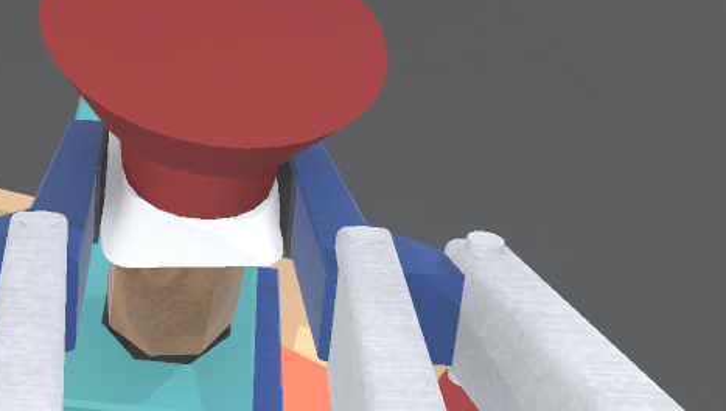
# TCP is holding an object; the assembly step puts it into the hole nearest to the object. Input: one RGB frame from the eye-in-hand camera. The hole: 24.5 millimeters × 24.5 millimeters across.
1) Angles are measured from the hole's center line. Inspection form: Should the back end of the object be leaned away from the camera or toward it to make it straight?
The back end should be leaned 4.2° toward the camera.
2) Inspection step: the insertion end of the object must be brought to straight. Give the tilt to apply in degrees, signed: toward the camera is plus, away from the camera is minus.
-4.2°
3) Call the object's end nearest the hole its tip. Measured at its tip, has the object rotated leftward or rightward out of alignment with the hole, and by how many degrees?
Leftward, 2.9°
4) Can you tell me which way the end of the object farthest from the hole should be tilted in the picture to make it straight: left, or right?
Left
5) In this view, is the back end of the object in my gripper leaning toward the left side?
No
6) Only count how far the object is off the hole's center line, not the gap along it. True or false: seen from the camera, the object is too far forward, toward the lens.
True
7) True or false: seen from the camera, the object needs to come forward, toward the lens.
False
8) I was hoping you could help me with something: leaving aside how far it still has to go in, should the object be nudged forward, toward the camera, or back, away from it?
back
